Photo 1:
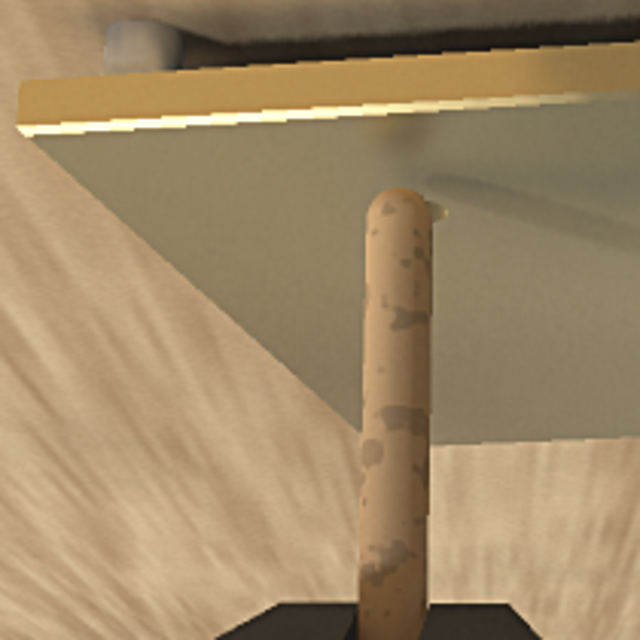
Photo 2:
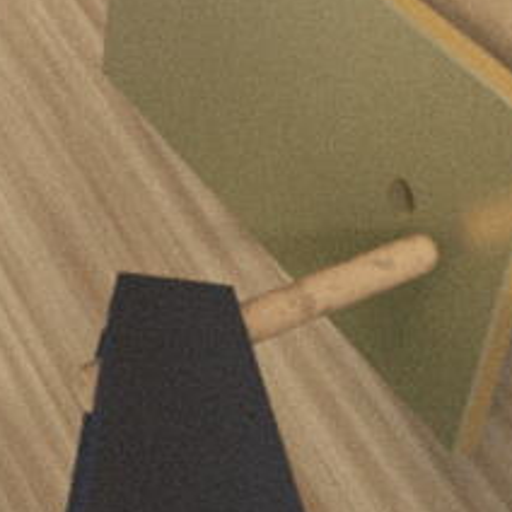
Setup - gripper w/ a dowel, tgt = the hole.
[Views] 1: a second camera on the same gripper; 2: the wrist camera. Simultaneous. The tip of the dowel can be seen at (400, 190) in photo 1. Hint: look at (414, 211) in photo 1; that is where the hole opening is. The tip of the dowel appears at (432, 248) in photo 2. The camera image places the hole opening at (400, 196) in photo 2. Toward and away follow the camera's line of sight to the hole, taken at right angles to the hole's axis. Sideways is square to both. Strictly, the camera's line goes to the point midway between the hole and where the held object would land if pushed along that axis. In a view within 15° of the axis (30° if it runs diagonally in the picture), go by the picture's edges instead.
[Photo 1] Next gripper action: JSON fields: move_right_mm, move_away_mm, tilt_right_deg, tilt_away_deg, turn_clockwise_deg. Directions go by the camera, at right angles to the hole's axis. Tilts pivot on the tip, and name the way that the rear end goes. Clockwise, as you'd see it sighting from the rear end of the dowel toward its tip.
{"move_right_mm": 0.9, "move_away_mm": 7.1, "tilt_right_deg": 0, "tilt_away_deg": 0, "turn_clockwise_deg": 0}
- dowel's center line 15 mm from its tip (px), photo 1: (396, 416)
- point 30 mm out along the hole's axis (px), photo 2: (165, 285)
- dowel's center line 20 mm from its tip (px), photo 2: (277, 311)
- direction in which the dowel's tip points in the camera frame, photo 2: [0.85, -0.22, 0.48]
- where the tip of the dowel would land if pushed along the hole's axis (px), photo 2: (442, 244)
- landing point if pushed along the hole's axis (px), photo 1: (401, 170)
